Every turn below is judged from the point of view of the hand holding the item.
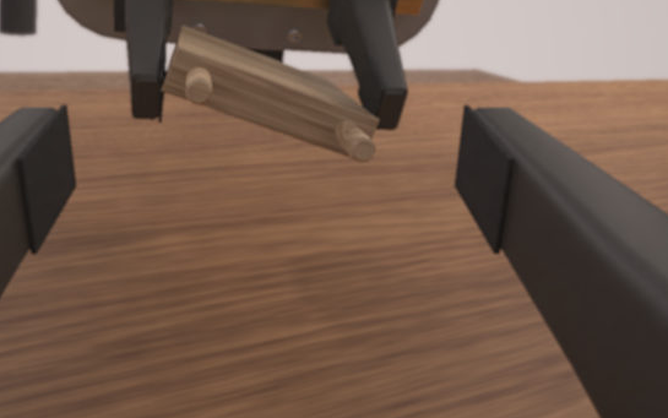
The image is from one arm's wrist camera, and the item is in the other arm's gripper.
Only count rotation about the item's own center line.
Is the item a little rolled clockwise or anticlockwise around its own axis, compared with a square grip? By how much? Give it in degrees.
17.0° anticlockwise
